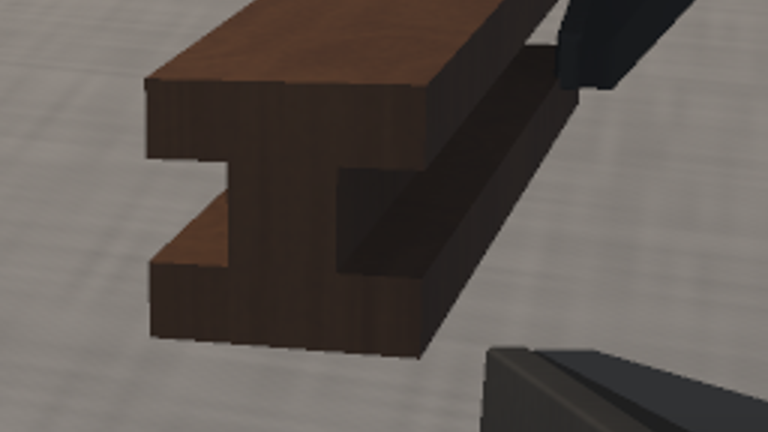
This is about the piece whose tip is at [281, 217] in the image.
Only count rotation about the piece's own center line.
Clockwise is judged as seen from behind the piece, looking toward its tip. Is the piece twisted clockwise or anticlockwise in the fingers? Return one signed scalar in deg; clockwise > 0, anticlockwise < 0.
4
